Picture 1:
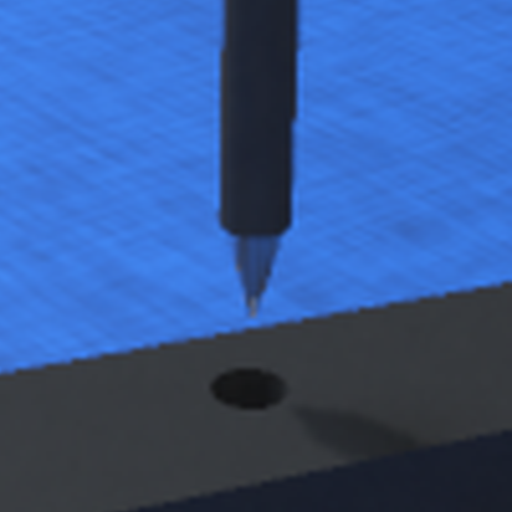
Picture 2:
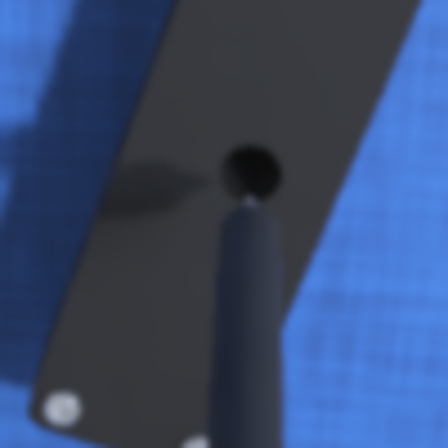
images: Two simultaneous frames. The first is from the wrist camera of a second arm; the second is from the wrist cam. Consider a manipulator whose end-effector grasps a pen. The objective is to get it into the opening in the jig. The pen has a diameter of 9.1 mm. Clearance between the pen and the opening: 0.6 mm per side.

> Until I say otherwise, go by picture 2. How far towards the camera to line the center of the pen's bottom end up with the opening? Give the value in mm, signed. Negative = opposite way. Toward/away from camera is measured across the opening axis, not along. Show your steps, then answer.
Picture 2: leading end at (250, 200), opening at (250, 174)
Picture 1: leading end at (252, 315), opening at (249, 388)
Let g be the gap along the axis, d the offset away from picture 2's camera, and s the offset to the right in picture 2
s ≈ 0.1 mm
In picture 2 it looks 4.0 mm out along the axis: 0.35 g + 0.94 d = 4.0
In picture 1 it looks 9.3 mm out along the axis: 0.85 g + 0.35 d + 0.39 s = 9.3
Solving: g = 10.8 mm, d = 0.2 mm
Answer: 0.2
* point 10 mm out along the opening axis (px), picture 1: (251, 321)
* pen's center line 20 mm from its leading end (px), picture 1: (256, 172)
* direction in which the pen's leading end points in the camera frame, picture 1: [-0.04, 0.86, 0.51]
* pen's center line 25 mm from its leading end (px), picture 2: (248, 266)
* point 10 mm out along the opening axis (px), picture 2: (249, 197)
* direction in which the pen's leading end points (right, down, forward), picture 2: [-0.01, -0.36, 0.93]
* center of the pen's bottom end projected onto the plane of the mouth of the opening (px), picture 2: (251, 175)
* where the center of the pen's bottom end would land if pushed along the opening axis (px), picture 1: (250, 387)
